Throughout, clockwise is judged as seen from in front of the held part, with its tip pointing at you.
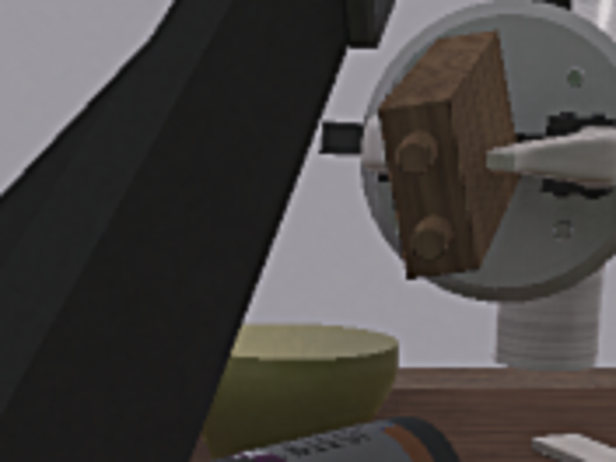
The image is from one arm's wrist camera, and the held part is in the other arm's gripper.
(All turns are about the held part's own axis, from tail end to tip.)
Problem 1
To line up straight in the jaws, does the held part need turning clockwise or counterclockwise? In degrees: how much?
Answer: 12° clockwise
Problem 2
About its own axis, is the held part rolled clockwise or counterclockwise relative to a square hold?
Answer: counterclockwise
